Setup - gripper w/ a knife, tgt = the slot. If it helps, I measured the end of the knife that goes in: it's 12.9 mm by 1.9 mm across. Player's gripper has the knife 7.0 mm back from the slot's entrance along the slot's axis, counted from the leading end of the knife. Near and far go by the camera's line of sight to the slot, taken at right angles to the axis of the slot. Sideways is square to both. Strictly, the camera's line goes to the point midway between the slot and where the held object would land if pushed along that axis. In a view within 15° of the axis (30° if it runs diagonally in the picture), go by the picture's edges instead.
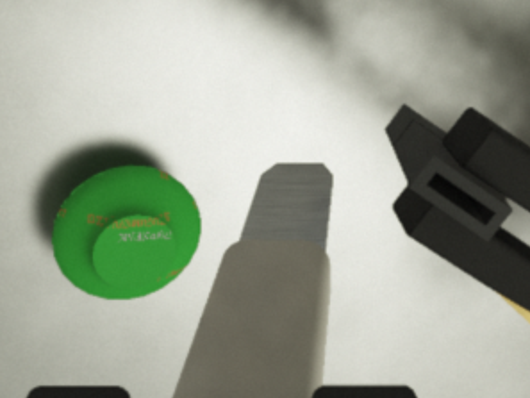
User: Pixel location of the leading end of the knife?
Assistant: (299, 165)
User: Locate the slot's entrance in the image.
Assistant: (461, 199)
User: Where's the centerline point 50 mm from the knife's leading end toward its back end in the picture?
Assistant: (274, 280)
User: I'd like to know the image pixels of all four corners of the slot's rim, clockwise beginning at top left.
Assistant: (436, 171), (496, 213), (485, 226), (426, 184)
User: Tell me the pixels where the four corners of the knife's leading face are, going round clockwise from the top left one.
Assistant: (276, 162), (323, 162), (323, 167), (276, 167)
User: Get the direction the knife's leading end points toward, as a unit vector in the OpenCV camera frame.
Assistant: [0.16, -0.28, 0.95]
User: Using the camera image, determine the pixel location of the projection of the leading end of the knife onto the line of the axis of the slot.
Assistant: (468, 210)
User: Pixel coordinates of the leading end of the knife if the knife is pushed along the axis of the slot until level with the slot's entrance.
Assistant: (299, 154)
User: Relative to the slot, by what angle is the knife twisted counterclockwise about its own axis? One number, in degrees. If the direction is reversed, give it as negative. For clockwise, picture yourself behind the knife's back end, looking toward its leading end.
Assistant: 36.7
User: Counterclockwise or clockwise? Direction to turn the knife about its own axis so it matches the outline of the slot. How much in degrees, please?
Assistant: Clockwise, 36.7°
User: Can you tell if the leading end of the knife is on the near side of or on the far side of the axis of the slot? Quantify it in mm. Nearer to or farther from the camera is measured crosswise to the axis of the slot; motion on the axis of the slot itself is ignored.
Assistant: Near side, 18.5 mm
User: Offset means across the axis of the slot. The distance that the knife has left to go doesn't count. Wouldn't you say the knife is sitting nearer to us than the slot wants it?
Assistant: Yes
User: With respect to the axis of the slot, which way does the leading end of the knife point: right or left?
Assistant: Right
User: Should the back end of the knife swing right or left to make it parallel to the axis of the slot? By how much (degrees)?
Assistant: Right, 5.5°
